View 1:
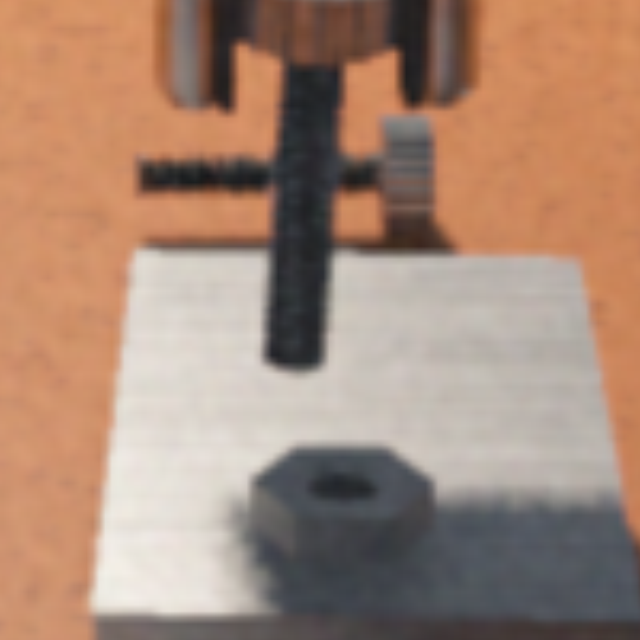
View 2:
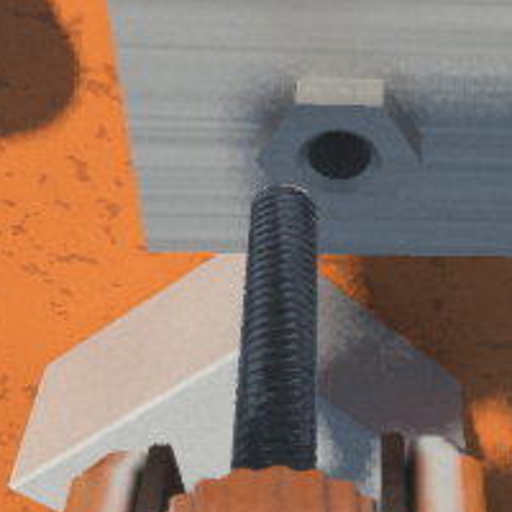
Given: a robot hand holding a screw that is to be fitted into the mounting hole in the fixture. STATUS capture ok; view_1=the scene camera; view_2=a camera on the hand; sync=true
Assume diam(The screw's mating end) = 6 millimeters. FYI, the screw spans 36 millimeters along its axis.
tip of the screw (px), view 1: (293, 360)
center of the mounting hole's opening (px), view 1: (342, 480)
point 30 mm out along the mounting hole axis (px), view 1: (349, 158)
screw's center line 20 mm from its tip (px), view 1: (307, 147)
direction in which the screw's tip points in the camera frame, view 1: [-0.06, 0.95, 0.31]
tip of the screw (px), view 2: (284, 207)
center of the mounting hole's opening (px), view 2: (338, 162)
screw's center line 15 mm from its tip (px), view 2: (279, 343)
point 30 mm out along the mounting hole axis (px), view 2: (325, 424)
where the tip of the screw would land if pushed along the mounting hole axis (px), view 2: (292, 136)
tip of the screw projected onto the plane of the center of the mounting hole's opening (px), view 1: (291, 463)
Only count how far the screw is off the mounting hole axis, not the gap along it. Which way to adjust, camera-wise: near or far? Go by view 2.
Far.
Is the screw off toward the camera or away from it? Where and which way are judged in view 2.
toward
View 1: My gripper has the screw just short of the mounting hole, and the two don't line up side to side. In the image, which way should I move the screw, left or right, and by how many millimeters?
Right, 4.5 mm
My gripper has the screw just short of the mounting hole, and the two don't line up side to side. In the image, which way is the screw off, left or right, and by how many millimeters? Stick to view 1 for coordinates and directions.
Left, 4.5 mm
